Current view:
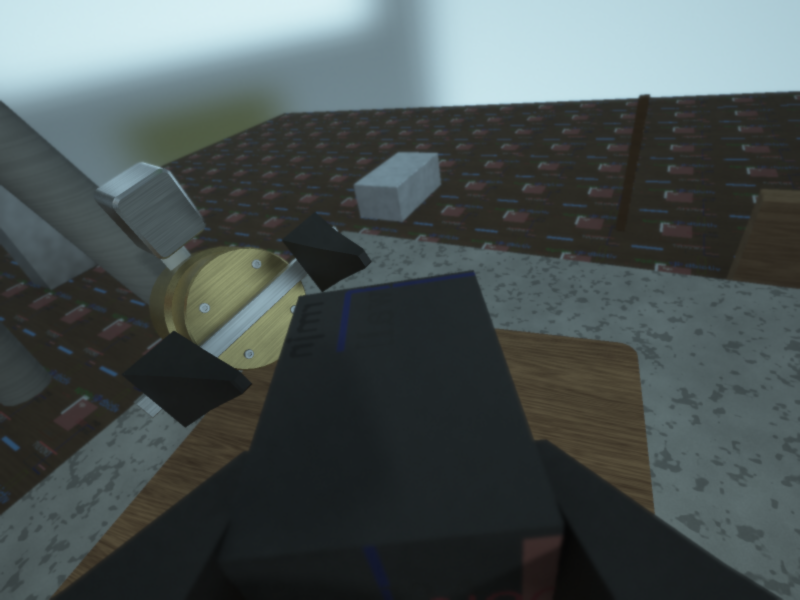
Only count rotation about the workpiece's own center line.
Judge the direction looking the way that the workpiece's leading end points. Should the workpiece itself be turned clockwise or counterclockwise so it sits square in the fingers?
clockwise

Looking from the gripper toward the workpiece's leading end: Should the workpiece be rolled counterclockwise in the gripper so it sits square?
no

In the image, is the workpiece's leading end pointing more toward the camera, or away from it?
away
